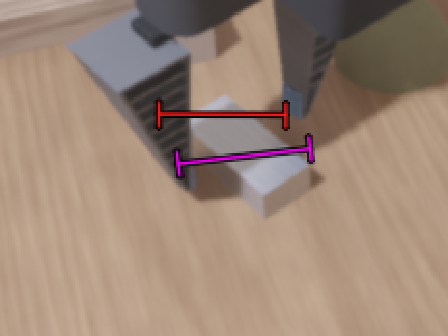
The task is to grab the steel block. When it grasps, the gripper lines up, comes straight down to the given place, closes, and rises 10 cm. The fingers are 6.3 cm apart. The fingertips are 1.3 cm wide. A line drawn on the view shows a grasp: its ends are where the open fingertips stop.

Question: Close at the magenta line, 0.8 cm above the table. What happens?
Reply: It's held firmly, and lifts cleanly.
